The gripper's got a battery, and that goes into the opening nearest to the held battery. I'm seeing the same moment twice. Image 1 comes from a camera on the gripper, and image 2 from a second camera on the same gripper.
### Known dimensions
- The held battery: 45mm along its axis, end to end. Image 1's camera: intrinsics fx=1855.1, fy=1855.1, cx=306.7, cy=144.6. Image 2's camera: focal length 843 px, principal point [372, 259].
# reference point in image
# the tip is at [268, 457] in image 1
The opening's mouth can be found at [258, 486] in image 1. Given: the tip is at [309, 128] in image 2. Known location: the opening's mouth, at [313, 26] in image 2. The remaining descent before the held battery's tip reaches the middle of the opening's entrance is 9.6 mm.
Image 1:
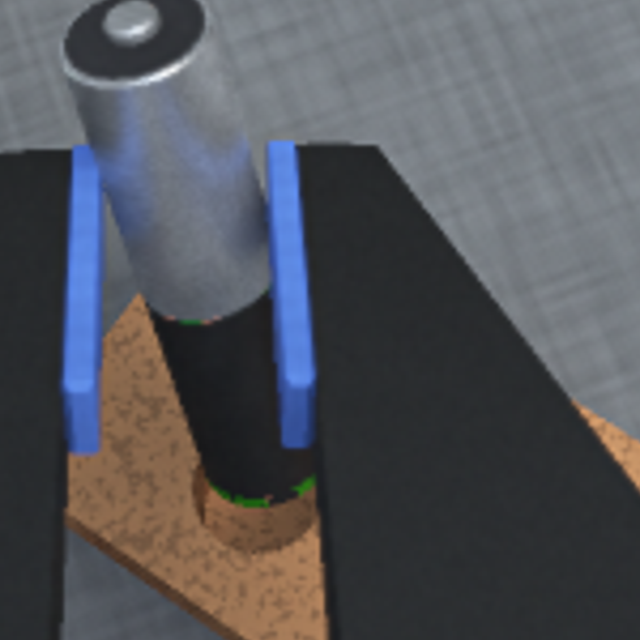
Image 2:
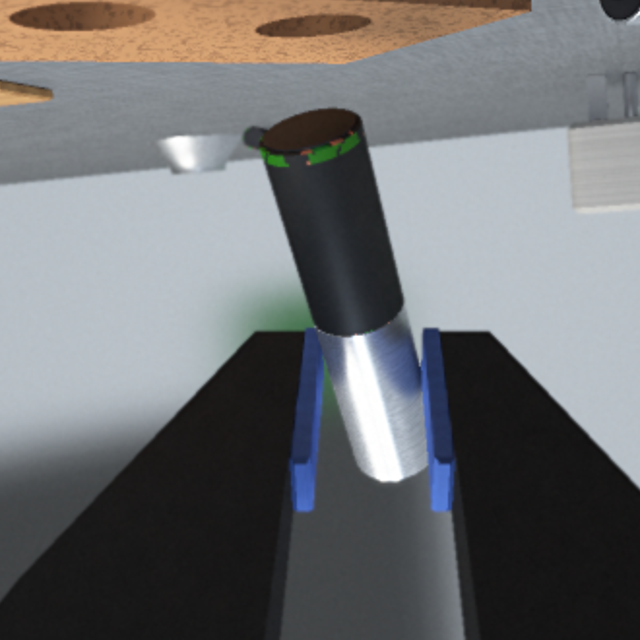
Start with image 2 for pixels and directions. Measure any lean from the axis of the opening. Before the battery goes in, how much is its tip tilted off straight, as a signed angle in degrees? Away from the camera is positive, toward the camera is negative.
-25°
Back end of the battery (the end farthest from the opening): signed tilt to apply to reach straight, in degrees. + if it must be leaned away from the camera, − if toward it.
-25°
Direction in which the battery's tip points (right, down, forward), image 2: [-0.21, -0.83, -0.51]
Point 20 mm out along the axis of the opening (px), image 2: [333, 231]
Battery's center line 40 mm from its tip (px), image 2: [390, 427]
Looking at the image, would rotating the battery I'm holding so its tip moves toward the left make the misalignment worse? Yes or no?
Yes
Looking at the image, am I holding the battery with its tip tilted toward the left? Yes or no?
Yes
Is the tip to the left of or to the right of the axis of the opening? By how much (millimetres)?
Left, 1.4 mm
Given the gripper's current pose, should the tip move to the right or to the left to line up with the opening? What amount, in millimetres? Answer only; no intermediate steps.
Right, 1.4 mm
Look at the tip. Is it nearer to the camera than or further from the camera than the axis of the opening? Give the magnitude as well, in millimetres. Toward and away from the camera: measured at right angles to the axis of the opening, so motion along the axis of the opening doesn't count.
Further, 0.1 mm
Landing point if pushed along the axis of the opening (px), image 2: [299, 27]
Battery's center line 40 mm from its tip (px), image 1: [149, 77]
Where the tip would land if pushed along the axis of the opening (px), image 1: [275, 485]
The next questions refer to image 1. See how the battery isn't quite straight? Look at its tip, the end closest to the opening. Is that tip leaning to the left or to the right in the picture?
Right
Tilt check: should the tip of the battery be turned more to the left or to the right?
left
